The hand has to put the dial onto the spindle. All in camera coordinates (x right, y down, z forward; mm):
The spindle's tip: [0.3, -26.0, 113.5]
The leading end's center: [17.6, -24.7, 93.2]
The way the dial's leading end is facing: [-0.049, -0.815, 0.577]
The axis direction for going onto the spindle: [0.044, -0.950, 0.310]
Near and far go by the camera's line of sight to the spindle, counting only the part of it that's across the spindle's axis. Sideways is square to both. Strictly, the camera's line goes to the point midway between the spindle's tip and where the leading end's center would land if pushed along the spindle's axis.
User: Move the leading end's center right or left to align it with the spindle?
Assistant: Left
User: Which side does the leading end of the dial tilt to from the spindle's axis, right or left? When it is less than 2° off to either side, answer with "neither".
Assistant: Left
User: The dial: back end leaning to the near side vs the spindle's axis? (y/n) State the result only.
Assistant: Yes
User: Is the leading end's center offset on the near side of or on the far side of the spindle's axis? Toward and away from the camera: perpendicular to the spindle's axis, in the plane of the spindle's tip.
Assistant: Near side
